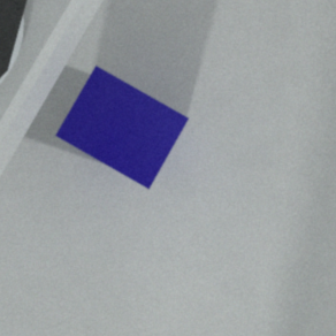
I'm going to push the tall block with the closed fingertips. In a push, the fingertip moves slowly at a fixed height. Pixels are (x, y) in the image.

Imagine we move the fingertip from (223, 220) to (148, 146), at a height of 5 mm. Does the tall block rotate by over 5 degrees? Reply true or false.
false
